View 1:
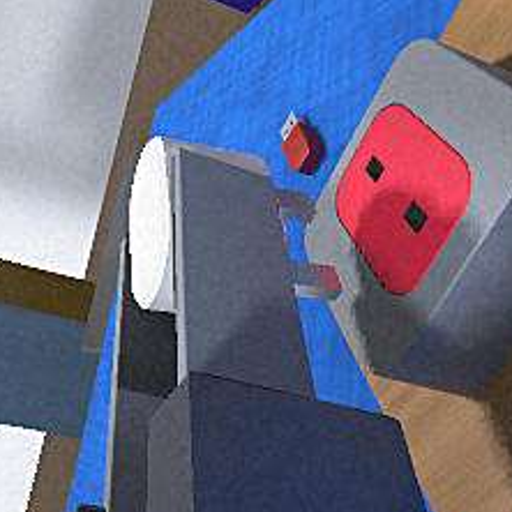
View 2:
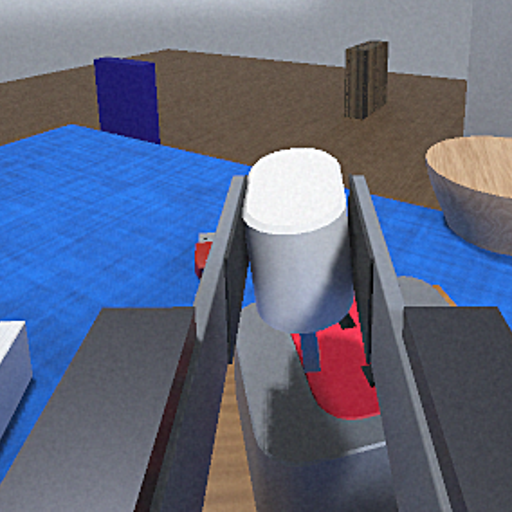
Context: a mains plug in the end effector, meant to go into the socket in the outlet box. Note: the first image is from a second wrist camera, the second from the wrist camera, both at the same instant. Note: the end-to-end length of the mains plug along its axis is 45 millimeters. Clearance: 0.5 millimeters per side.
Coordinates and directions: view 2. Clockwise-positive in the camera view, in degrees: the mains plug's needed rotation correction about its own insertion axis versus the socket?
-15.3°

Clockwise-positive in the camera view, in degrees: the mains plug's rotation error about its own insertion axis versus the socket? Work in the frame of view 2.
15.3°

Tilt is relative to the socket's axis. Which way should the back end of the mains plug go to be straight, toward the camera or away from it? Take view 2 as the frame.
Away from the camera, by 4.1°.

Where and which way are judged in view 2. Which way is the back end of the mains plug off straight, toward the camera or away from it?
Toward the camera, by 4.1°.

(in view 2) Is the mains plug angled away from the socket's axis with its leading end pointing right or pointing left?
Right

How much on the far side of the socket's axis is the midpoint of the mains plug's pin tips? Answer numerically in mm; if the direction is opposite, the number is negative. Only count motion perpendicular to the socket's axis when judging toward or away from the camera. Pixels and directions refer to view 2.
-10.8

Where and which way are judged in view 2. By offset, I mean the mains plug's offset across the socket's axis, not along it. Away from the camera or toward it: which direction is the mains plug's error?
Toward the camera.
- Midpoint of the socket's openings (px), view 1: (393, 191)
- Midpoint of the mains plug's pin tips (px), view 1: (323, 244)
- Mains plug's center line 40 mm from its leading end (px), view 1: (163, 218)
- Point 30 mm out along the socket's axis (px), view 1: (287, 155)
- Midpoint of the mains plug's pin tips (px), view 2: (311, 328)
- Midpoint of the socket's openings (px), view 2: (358, 345)
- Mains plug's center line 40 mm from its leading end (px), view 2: (295, 197)
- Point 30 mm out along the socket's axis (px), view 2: (361, 254)
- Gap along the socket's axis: 13.7 mm
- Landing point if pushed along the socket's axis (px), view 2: (311, 371)
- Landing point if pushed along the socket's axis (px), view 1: (371, 258)

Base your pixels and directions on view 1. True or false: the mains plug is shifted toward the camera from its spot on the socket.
False

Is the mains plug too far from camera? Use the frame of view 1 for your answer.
Yes
